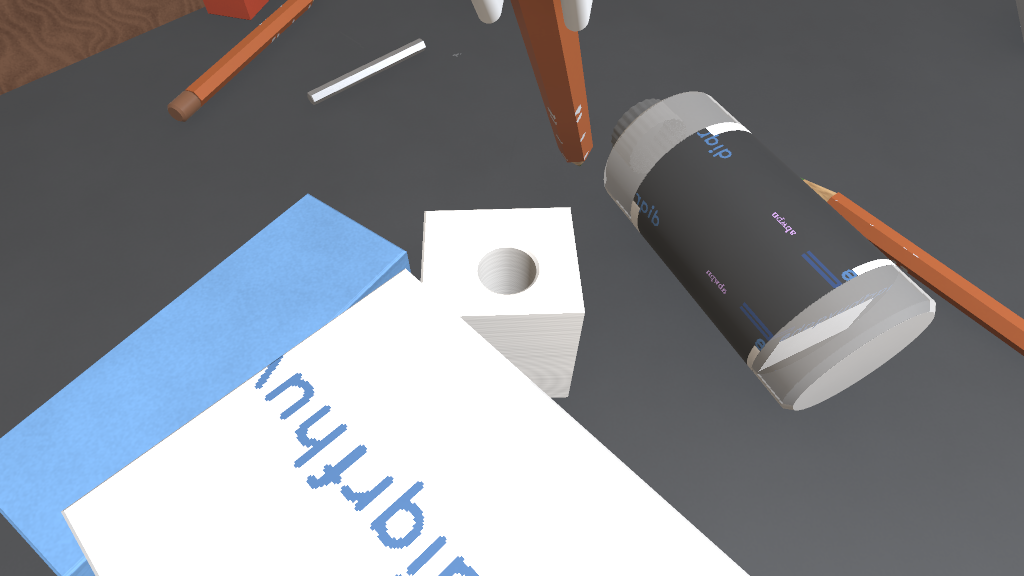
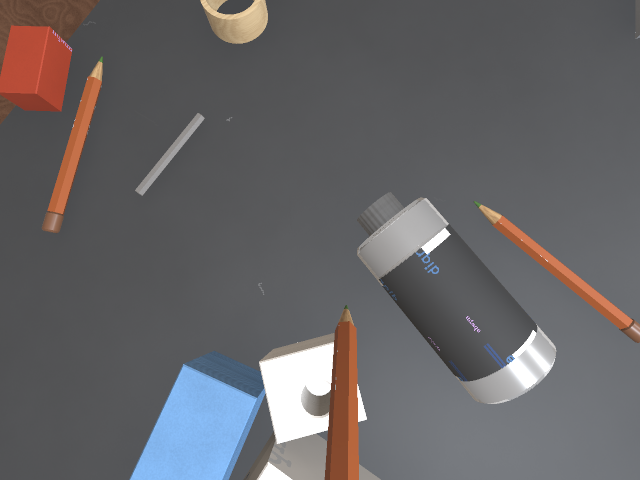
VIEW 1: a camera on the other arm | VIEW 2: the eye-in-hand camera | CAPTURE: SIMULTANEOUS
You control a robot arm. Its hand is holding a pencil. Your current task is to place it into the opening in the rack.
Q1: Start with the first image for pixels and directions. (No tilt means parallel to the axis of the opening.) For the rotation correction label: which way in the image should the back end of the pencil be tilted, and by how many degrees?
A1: Right, 8°

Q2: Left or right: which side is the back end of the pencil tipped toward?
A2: Left

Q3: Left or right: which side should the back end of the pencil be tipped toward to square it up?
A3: Right

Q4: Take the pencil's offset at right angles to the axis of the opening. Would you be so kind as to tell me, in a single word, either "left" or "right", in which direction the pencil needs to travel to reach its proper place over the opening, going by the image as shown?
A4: left

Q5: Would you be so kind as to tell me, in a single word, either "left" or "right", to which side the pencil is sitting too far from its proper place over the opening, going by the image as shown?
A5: right

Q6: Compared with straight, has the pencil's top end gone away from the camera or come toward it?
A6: Toward

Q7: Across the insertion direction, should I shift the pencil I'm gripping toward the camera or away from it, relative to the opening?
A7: I should shift it toward the camera.
